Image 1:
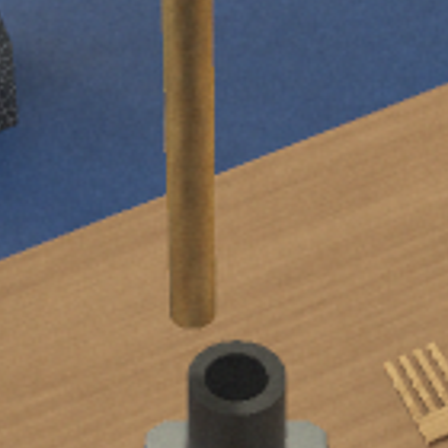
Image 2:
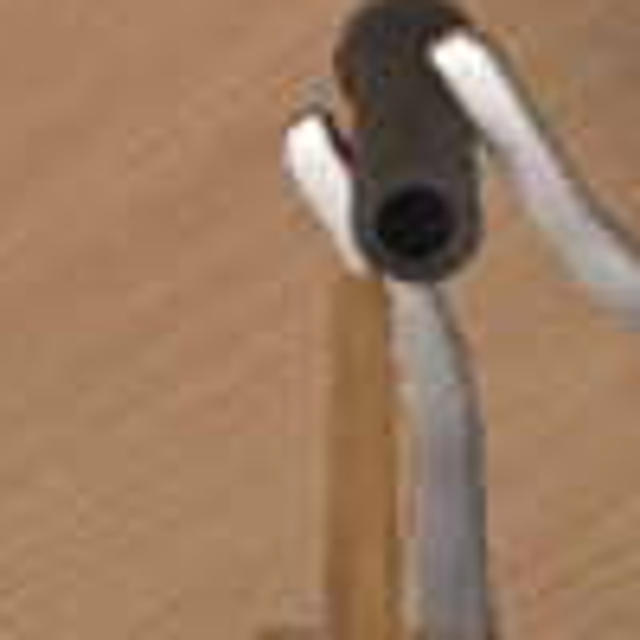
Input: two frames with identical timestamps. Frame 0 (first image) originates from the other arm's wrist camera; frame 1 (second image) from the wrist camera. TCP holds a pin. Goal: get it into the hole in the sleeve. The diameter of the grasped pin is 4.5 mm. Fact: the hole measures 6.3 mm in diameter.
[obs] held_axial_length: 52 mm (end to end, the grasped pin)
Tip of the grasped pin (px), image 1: (192, 313)
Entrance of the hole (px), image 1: (236, 376)
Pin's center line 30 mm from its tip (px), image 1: (188, 43)
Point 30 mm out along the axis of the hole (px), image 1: (236, 117)
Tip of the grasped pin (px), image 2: (361, 298)
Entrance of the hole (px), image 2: (416, 225)
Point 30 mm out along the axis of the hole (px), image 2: (428, 482)
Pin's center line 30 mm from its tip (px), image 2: (361, 583)
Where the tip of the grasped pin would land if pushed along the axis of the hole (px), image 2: (361, 244)
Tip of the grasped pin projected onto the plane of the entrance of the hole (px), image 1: (193, 370)
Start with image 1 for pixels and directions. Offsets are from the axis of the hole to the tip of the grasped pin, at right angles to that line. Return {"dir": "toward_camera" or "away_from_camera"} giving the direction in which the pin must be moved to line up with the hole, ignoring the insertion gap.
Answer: {"dir": "toward_camera"}
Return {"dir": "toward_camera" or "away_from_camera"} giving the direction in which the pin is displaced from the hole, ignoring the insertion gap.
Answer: {"dir": "away_from_camera"}
